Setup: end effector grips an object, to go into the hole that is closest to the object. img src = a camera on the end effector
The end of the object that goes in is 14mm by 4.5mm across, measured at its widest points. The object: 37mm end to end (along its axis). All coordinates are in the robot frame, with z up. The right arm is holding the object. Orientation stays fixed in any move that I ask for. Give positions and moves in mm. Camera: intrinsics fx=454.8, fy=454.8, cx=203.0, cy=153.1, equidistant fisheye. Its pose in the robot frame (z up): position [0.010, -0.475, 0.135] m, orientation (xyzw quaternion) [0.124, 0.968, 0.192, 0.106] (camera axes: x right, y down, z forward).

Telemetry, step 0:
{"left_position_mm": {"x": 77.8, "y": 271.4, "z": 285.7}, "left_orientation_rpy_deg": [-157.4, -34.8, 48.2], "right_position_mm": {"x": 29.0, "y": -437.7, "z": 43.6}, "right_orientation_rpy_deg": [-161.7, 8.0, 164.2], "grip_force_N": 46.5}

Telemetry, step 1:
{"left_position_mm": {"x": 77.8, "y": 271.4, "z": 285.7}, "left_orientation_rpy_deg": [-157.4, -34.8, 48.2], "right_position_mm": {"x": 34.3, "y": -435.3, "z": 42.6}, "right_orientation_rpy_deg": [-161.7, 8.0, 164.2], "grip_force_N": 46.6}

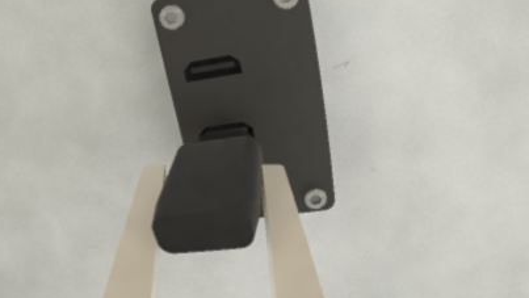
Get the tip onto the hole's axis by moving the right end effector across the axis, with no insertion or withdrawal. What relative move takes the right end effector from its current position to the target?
{"x": 0.0, "y": 0.1, "z": 0.0}
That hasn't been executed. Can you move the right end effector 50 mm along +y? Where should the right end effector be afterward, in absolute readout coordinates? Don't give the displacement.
{"x": 34.3, "y": -385.3, "z": 42.6}
